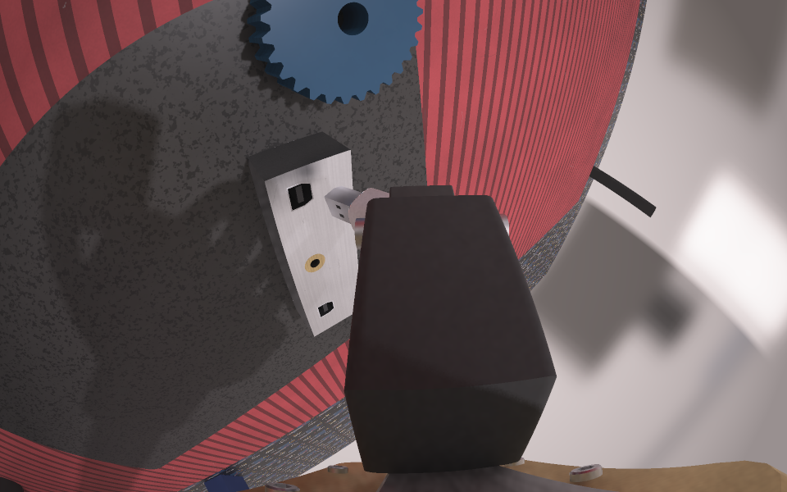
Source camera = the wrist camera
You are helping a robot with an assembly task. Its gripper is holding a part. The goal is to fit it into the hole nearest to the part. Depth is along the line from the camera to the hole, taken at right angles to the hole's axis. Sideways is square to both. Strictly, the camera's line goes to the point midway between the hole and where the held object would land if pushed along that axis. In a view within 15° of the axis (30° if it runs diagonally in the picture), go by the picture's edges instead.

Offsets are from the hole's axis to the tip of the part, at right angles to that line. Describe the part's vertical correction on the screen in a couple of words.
Move it down
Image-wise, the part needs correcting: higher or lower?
Lower
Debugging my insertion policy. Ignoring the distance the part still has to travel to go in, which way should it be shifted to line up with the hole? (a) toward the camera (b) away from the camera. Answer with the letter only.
a
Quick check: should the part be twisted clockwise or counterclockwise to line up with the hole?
clockwise
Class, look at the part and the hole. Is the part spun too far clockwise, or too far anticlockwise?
anticlockwise
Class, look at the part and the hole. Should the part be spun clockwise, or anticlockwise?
clockwise
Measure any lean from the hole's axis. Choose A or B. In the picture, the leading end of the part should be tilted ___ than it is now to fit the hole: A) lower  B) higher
B
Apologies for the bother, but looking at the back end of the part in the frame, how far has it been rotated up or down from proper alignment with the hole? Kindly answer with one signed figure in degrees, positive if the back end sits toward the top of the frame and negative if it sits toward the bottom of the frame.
+16°
